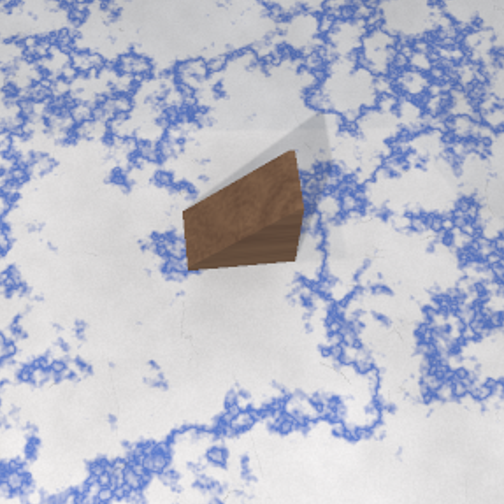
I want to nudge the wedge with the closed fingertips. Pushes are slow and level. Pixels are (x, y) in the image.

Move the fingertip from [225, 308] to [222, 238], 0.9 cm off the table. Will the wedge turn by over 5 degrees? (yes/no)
yes
